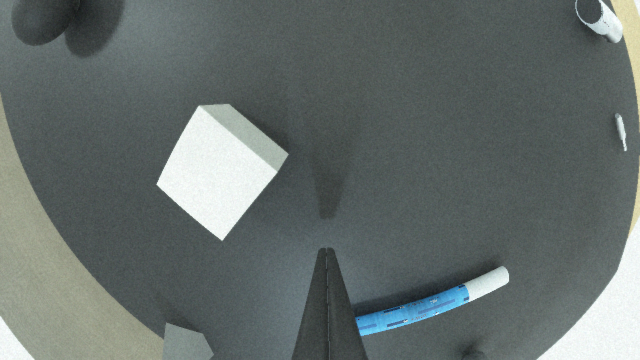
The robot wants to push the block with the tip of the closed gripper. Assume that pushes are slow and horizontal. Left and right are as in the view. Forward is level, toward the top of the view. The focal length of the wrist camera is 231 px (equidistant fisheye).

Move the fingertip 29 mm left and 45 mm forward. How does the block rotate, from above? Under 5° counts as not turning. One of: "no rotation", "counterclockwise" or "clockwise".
counterclockwise
